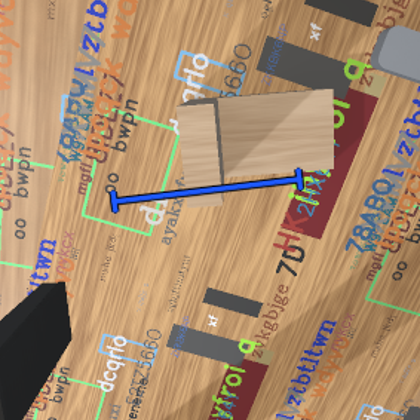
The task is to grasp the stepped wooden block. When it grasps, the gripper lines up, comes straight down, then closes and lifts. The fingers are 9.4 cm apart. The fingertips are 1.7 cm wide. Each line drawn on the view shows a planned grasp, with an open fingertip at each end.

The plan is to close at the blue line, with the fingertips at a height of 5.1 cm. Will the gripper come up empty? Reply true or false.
false
